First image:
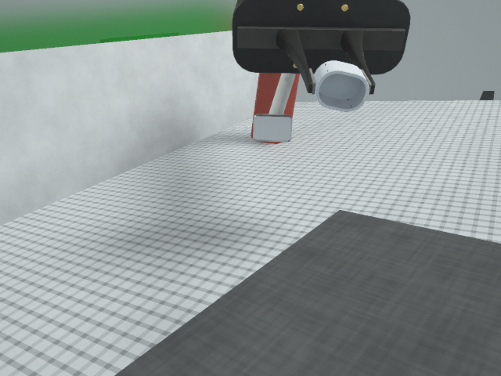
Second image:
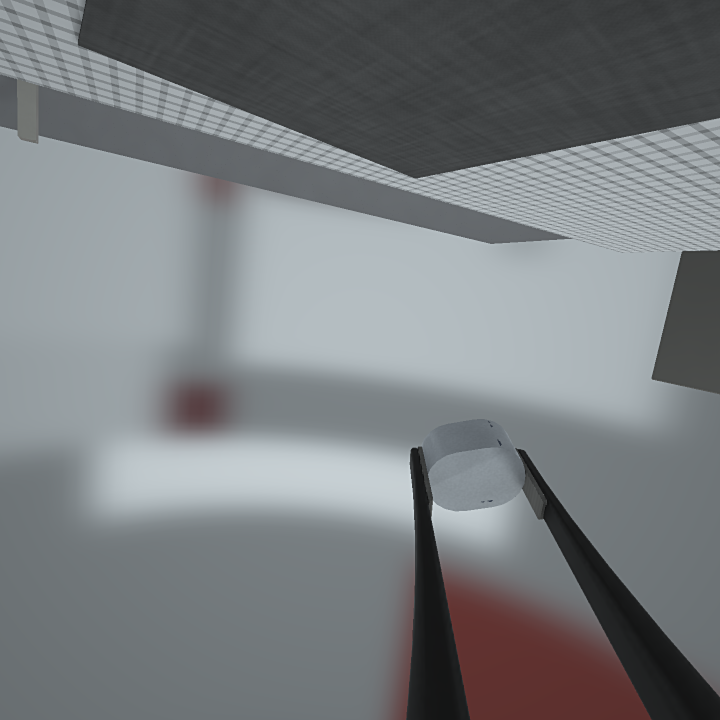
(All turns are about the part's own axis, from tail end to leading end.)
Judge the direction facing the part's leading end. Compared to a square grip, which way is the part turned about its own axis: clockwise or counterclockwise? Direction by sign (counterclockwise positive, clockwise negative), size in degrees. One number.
-12.2

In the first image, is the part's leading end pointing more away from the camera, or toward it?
toward

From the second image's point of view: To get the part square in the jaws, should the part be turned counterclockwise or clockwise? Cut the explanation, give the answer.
clockwise

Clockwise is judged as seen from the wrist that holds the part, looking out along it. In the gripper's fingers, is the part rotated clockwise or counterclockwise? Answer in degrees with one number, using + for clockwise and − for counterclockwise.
-12.2

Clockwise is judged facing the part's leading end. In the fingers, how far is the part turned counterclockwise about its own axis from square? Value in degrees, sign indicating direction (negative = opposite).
-12.2
